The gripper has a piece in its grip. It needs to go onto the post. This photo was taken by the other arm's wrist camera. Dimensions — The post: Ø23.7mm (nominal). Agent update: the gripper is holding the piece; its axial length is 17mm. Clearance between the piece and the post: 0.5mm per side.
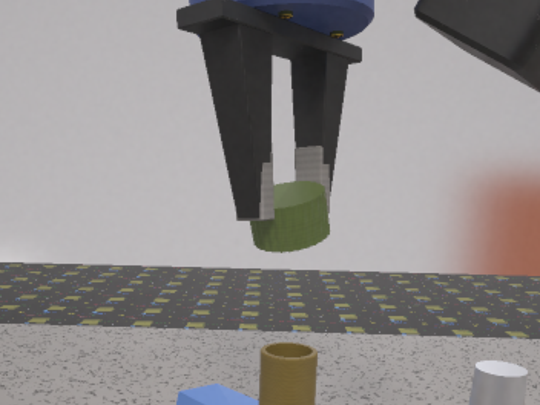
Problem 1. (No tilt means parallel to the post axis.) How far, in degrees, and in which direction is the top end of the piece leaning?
10° to the left
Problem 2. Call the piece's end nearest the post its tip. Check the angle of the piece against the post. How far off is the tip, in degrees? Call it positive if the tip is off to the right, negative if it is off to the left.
+10°
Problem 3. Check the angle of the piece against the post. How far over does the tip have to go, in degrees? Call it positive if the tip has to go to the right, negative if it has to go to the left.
-10°
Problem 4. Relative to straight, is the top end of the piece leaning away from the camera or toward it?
It leans 16 degrees toward the camera.
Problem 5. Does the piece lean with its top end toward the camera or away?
toward
